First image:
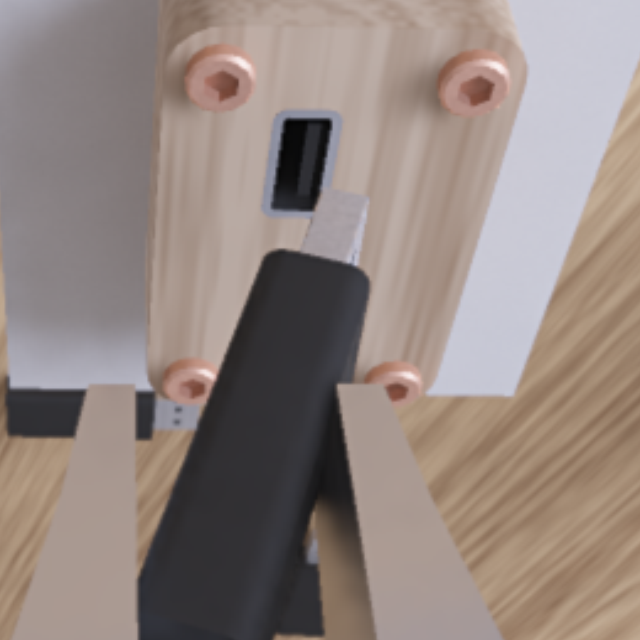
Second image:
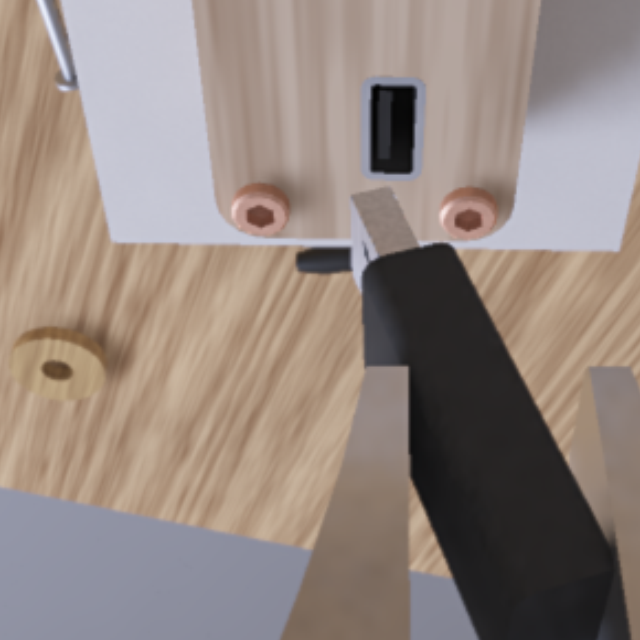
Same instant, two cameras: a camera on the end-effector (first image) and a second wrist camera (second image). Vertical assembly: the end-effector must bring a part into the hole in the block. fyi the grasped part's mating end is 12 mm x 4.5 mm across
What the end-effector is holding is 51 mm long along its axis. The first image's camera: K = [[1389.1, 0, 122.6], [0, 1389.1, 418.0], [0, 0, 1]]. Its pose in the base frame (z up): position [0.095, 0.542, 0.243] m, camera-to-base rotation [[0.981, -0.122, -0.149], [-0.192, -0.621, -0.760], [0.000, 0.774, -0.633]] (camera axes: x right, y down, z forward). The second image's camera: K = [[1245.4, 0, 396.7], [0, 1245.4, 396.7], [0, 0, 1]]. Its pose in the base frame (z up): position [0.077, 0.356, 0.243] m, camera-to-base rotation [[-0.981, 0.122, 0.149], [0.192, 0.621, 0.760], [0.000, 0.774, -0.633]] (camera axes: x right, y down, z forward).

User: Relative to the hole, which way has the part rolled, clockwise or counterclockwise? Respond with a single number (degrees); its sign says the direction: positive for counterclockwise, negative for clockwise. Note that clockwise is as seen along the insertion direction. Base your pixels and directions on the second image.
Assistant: 1

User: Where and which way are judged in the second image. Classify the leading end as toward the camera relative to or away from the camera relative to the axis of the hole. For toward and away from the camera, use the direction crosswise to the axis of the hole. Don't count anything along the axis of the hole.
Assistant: away

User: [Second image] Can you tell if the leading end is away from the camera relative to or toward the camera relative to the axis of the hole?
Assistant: away
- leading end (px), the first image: (339, 237)
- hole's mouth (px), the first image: (300, 165)
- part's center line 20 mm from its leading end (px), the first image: (287, 385)
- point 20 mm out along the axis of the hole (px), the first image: (317, 304)
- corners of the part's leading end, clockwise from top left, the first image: (323, 184), (370, 195), (353, 286), (309, 276)
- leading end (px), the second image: (370, 231)
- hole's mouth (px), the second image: (392, 130)
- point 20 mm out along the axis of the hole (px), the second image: (392, 254)
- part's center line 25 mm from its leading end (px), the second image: (451, 402)
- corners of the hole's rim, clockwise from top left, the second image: (370, 83), (417, 84), (413, 174), (369, 173)
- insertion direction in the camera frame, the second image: [0.00, -0.77, 0.63]
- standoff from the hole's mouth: 13.6 mm
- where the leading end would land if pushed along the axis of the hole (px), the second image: (372, 149)
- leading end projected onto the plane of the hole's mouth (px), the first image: (326, 145)

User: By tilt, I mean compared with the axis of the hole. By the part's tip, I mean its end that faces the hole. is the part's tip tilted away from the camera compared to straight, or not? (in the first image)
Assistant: yes
